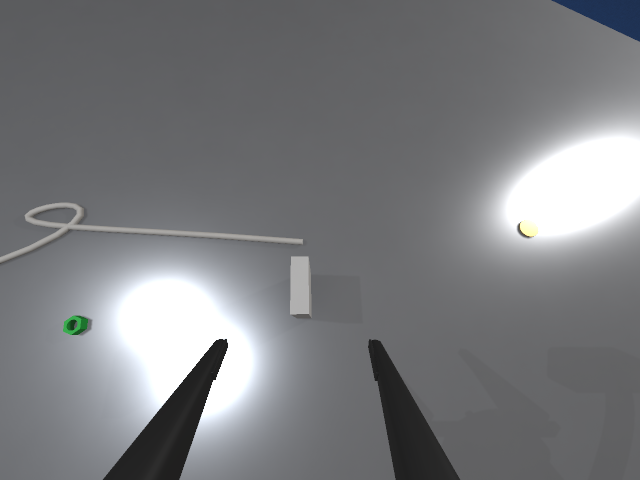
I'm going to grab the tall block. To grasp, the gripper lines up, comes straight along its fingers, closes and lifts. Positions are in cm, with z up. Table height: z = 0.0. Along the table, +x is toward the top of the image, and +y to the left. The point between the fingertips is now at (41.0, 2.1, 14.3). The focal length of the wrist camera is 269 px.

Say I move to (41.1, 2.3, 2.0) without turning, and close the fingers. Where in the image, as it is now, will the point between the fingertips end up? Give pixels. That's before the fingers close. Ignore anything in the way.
(304, 336)

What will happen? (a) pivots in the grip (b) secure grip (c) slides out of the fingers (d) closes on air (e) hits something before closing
d

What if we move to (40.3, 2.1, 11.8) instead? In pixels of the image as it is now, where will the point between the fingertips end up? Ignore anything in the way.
(301, 354)
